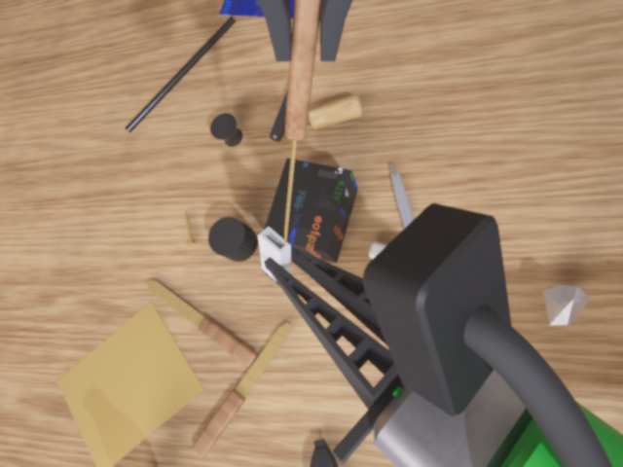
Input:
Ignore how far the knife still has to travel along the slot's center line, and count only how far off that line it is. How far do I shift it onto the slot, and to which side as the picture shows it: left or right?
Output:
5.7 mm to the left
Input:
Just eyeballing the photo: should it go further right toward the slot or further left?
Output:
It should go further left.
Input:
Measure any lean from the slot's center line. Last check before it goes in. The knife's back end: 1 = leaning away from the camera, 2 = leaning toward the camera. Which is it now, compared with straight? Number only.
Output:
1
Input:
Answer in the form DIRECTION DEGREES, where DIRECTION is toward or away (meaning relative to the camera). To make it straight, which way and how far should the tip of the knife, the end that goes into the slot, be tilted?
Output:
away 9
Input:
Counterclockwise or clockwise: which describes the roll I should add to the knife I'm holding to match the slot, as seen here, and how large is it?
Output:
Counterclockwise, 47°.
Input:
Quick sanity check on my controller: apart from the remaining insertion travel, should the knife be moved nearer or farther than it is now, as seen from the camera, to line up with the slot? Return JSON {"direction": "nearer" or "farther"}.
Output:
{"direction": "farther"}
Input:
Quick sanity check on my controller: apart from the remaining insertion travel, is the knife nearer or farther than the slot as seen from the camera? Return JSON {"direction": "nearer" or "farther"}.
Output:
{"direction": "nearer"}
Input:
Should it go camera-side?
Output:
No.
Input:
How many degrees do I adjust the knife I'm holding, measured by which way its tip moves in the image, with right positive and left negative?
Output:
4°
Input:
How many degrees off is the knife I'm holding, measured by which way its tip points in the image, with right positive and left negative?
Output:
-4°
